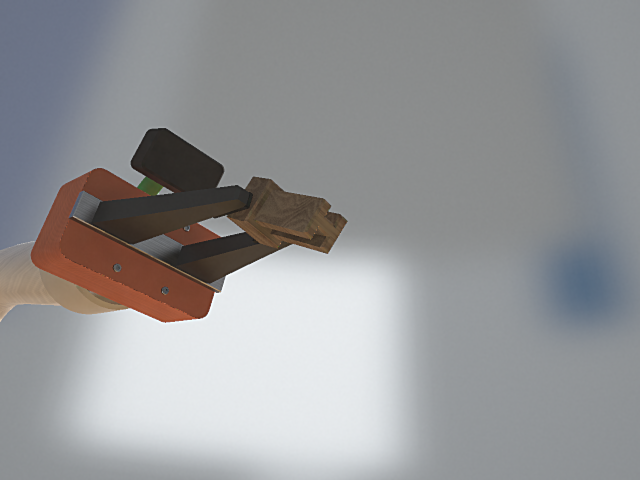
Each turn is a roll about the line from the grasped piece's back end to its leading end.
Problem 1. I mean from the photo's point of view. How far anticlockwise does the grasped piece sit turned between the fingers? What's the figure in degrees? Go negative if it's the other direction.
-6
